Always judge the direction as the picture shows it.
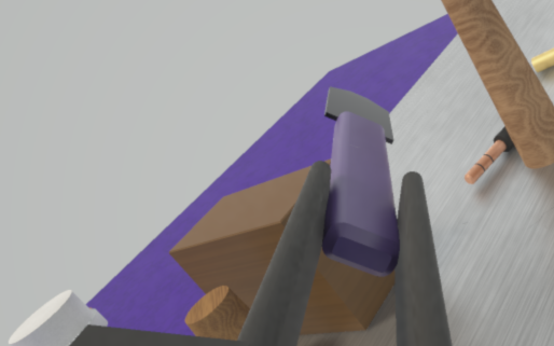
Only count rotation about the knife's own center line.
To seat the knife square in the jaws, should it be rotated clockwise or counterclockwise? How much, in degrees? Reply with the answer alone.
counterclockwise, 17.5 degrees
